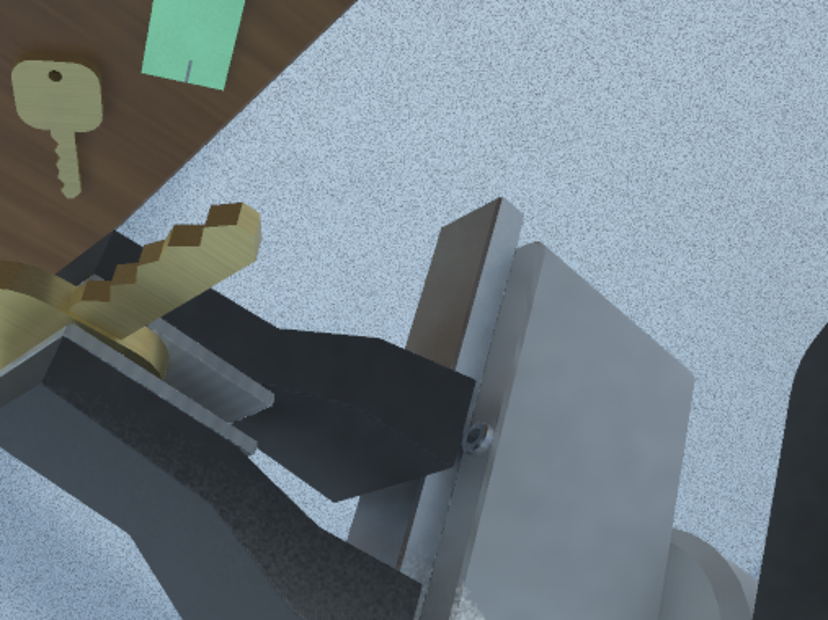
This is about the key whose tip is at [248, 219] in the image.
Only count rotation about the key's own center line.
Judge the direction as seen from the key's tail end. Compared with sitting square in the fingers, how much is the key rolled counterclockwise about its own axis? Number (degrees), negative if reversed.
-5.3

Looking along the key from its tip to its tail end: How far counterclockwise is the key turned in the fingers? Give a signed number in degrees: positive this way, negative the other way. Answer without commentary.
+5.3

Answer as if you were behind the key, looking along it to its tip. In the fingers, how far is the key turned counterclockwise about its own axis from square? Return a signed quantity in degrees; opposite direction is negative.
-5.3
